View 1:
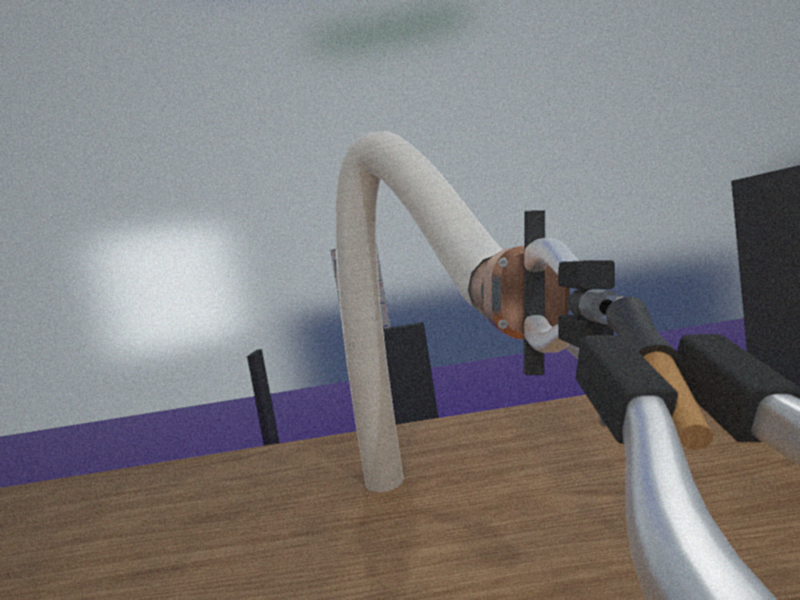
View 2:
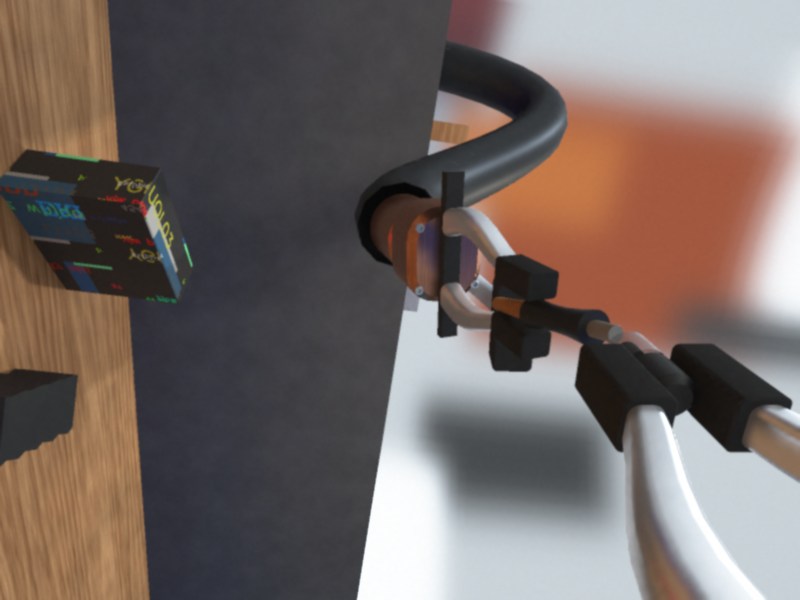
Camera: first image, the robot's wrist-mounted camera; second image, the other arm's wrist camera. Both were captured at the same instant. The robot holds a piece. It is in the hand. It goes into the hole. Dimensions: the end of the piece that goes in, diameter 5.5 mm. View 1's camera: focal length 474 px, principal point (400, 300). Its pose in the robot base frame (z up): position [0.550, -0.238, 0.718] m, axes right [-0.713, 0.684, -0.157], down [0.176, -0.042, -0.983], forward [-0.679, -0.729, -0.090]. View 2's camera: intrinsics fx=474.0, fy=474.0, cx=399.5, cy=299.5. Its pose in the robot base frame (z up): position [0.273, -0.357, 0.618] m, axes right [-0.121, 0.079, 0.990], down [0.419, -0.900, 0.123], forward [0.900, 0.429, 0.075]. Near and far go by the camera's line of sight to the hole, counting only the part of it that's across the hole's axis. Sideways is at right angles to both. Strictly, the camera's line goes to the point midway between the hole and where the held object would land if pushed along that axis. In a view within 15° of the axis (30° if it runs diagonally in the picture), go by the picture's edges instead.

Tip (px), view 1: (621, 304)
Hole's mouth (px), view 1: (606, 307)
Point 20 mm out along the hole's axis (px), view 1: (634, 312)
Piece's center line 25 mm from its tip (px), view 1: (638, 335)
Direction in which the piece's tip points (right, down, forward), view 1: [0.23, -0.34, 0.91]
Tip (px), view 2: (615, 334)
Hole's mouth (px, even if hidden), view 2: (625, 351)
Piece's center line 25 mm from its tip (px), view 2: (563, 320)
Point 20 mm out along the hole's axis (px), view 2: (596, 321)
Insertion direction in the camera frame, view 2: [0.00, 0.35, -0.93]
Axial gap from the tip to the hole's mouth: 10.6 mm
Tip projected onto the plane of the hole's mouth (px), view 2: (632, 351)
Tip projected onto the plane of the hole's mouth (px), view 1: (607, 302)
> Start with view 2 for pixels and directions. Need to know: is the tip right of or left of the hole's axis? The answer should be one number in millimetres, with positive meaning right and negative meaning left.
1.3
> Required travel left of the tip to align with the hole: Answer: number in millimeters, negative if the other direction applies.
1.3
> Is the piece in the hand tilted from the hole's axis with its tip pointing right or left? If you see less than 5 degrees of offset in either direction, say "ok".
Right
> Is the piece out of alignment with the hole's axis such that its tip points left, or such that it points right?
Right
